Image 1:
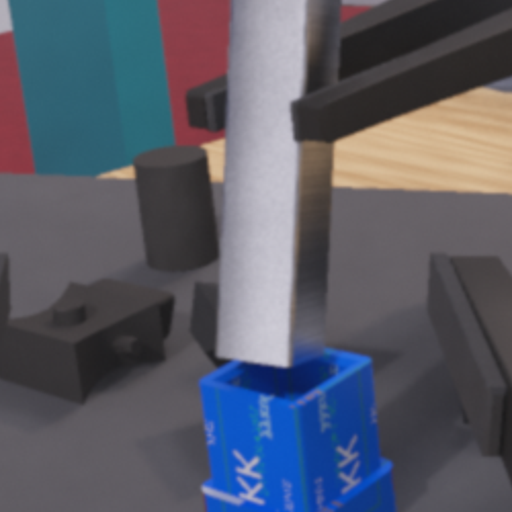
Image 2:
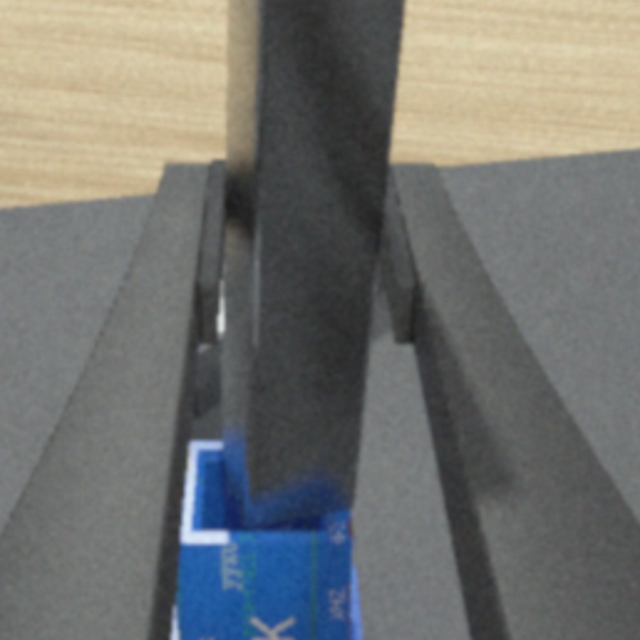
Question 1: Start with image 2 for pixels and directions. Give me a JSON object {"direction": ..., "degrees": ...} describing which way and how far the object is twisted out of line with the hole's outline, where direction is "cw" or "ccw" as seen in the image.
{"direction": "ccw", "degrees": 13.8}

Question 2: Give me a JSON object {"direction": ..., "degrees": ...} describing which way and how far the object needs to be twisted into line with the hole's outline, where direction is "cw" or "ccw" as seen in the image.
{"direction": "cw", "degrees": 13.8}

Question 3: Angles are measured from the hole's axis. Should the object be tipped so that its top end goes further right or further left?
left

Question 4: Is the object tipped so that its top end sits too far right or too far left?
right

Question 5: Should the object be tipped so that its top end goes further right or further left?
left

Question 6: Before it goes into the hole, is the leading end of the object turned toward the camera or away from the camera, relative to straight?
away

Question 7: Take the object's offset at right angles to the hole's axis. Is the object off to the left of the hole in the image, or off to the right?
It's off to the right.

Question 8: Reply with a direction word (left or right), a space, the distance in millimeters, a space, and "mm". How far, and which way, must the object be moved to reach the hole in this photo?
left 3.0 mm

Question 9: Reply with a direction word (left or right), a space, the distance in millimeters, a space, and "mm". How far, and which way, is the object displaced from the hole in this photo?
right 3.0 mm

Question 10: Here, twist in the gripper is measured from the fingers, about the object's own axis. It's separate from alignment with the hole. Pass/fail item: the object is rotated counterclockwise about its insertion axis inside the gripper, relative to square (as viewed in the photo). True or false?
True

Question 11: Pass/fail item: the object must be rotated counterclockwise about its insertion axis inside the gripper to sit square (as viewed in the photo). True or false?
False
